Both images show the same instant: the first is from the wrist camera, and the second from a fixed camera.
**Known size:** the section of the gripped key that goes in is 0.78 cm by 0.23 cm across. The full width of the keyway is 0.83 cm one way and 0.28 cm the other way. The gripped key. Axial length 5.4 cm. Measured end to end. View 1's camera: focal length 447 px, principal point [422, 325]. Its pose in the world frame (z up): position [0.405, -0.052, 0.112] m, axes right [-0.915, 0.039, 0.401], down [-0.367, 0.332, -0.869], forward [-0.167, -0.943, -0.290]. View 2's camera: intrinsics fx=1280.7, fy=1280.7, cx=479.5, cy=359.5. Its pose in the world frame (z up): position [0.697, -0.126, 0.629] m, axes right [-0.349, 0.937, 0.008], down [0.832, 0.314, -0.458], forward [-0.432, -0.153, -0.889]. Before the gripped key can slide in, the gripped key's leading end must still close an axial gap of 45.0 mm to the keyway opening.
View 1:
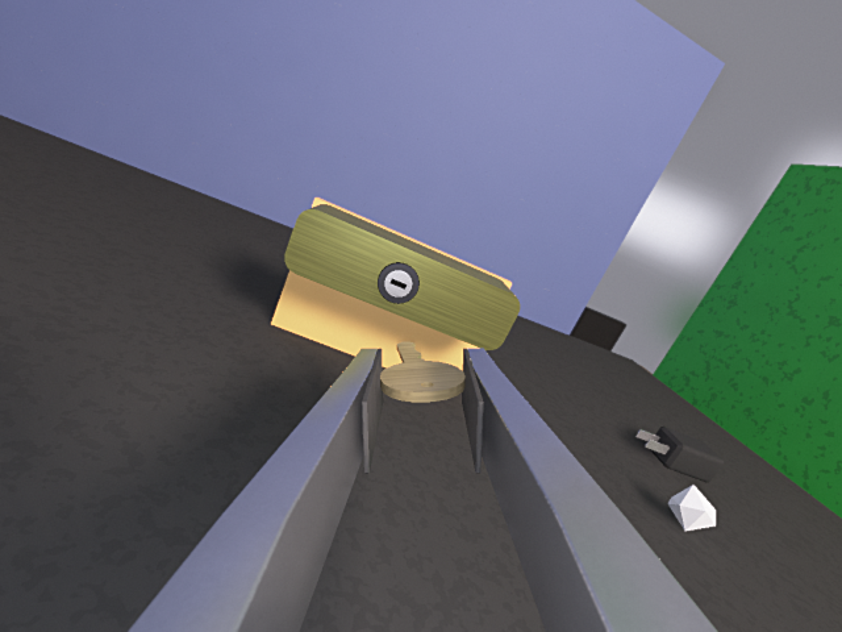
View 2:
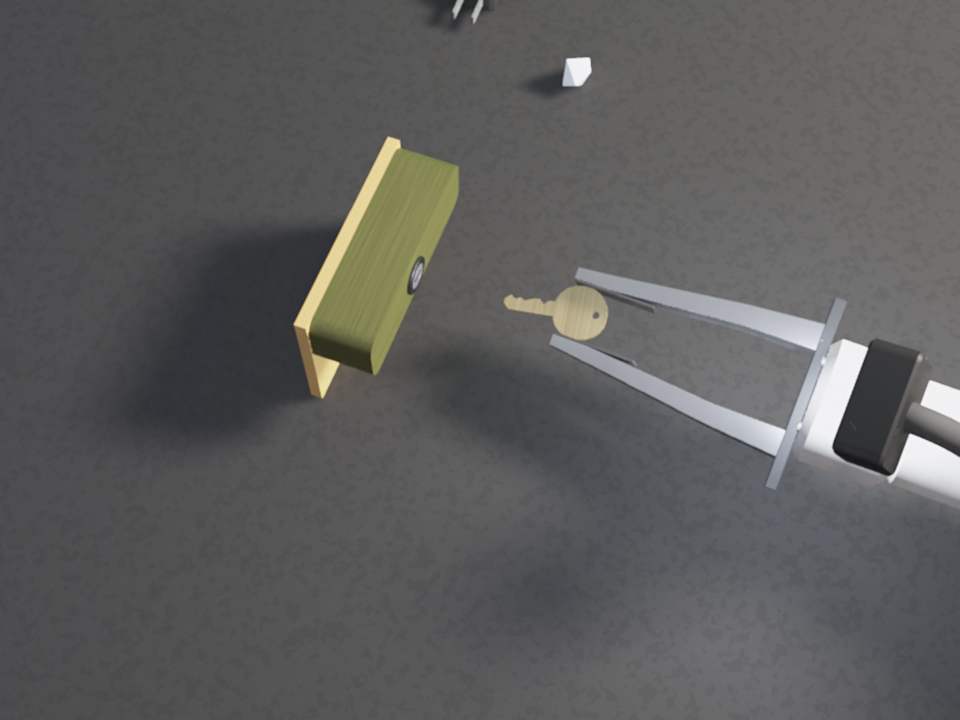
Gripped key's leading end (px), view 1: [405, 344]
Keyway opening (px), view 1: [398, 283]
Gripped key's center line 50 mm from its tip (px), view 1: [428, 391]
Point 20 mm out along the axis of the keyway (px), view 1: [397, 294]
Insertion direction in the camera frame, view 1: [-0.04, -0.33, 0.94]
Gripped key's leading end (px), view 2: [504, 300]
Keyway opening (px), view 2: [417, 276]
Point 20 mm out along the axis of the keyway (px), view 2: [453, 287]
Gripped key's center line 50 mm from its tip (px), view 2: [598, 316]
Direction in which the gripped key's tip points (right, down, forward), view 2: [-0.96, -0.17, 0.22]
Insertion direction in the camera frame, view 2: [-0.94, -0.31, 0.15]
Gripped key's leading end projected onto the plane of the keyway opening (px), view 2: [424, 274]
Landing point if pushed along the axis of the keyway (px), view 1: [404, 311]
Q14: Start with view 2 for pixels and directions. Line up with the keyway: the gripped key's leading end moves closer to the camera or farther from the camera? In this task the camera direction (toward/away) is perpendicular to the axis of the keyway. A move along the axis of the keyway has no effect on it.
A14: Closer
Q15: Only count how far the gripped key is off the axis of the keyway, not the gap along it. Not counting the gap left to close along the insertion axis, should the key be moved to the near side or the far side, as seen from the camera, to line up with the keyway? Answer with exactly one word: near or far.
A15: near
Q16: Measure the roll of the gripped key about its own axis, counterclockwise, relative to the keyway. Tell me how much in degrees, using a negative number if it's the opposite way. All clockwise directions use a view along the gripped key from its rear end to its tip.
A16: 24
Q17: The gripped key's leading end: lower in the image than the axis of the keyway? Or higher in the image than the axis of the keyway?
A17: Higher
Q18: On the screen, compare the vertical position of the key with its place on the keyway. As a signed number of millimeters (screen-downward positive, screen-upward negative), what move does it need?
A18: +1.8 mm
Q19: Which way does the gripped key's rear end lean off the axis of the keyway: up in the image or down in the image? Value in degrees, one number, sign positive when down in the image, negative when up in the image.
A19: -9
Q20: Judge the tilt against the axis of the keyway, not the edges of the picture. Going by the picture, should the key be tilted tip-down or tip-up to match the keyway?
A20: tip-up
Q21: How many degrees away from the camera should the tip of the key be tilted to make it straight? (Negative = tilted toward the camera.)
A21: -4°
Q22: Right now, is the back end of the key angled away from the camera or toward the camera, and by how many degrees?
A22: Toward the camera, 4 degrees
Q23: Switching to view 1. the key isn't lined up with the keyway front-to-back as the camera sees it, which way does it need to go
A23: forward, toward the camera
